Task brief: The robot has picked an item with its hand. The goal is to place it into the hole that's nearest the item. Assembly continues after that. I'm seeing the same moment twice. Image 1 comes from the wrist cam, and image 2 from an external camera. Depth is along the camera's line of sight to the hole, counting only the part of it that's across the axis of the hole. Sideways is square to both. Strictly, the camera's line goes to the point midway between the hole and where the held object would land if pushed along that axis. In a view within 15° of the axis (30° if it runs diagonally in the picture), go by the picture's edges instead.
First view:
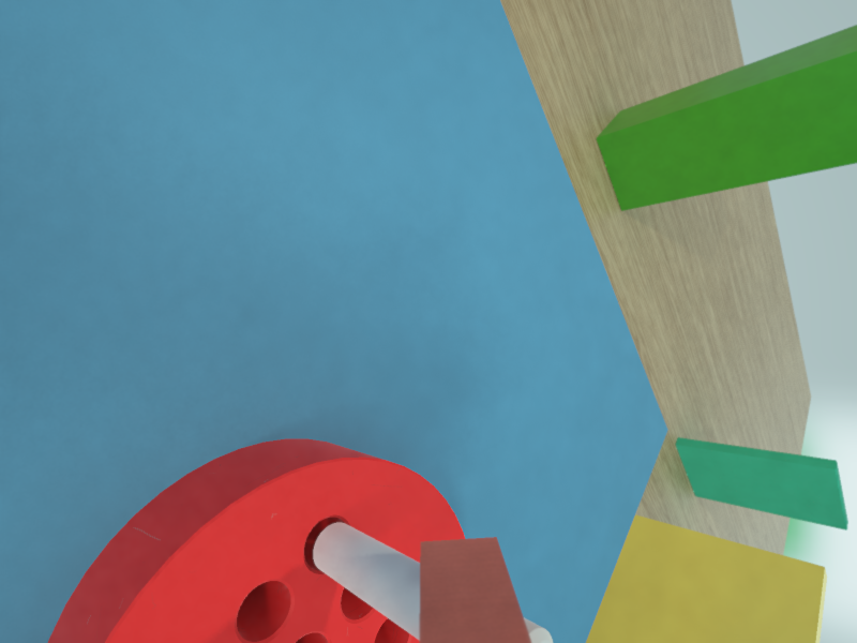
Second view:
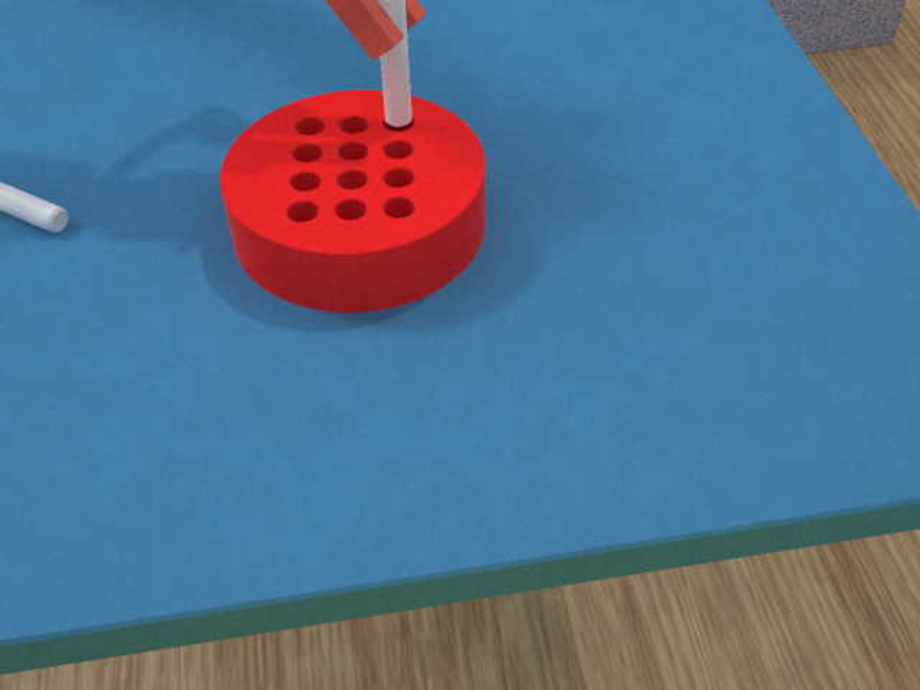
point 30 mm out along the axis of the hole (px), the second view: [395, 81]
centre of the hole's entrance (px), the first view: [328, 544]
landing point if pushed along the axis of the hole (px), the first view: [329, 544]
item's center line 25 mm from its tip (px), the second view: [396, 87]
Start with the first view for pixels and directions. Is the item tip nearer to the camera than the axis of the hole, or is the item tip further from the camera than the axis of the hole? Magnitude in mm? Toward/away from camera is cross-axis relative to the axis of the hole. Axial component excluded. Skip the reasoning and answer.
0.4 mm further
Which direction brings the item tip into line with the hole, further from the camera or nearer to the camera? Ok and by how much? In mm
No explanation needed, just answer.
0.4 mm nearer
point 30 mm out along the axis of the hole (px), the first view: [377, 574]
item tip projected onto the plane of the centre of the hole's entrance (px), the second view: [398, 122]
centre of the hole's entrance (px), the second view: [398, 122]
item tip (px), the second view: [398, 120]
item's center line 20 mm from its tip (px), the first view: [362, 564]
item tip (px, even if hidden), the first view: [331, 545]
